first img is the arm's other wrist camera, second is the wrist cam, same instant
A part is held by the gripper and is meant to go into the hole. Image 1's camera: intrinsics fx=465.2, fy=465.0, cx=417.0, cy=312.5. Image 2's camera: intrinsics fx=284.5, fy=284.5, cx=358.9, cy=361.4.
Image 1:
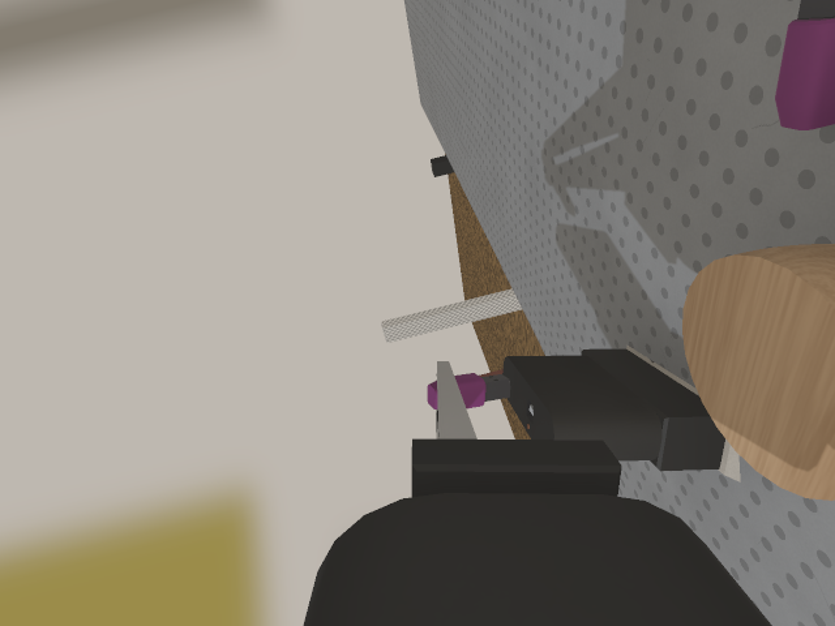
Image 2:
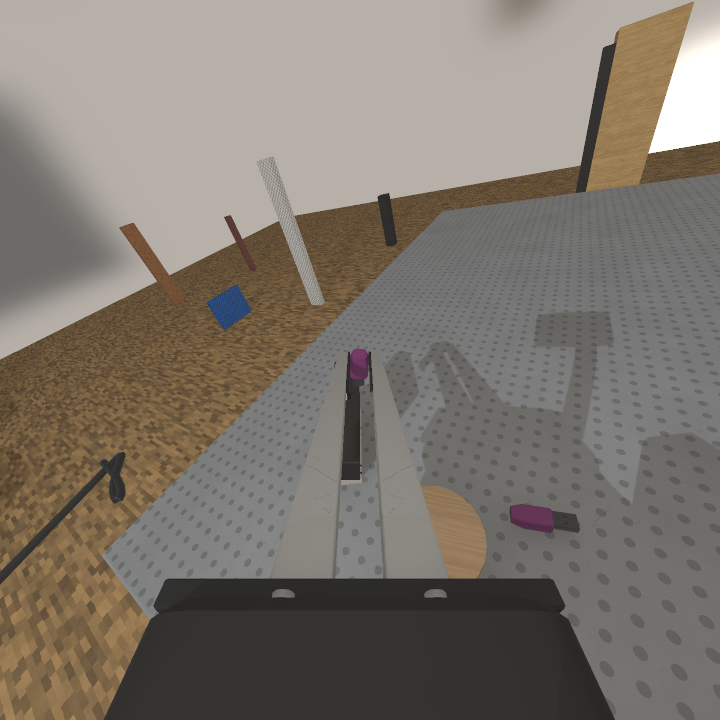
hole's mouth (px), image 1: (529, 411)
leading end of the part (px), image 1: (505, 384)
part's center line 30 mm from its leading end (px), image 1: (437, 395)
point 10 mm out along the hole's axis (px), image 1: (505, 411)
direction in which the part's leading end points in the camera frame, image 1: [0.93, -0.08, 0.37]
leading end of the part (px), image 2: (359, 381)
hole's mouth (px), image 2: (345, 396)
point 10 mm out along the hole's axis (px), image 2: (344, 385)
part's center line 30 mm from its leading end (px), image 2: (359, 356)
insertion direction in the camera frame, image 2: [0.00, 0.79, 0.62]
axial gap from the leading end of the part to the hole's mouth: 9.3 mm
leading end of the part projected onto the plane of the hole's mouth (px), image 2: (359, 391)
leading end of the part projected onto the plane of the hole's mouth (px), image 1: (528, 384)
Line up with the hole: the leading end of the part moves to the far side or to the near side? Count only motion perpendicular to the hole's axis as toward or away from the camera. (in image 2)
near side
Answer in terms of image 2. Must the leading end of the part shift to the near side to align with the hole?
yes
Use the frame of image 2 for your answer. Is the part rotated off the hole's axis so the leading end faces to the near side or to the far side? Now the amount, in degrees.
far side, 17.9 deg
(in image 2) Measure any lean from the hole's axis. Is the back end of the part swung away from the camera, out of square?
No
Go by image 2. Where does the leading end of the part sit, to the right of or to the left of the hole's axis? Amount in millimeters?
right, 9.6 mm
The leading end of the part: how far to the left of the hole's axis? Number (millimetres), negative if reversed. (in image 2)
-9.6
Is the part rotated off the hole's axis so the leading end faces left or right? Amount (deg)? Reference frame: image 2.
right, 0.2 deg
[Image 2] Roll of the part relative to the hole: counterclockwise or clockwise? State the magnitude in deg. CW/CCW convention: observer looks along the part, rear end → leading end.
Hard to tell from this view: probably between 20.0 deg clockwise and 9.0 deg counterclockwise. I'd look again from closer, or from another side.
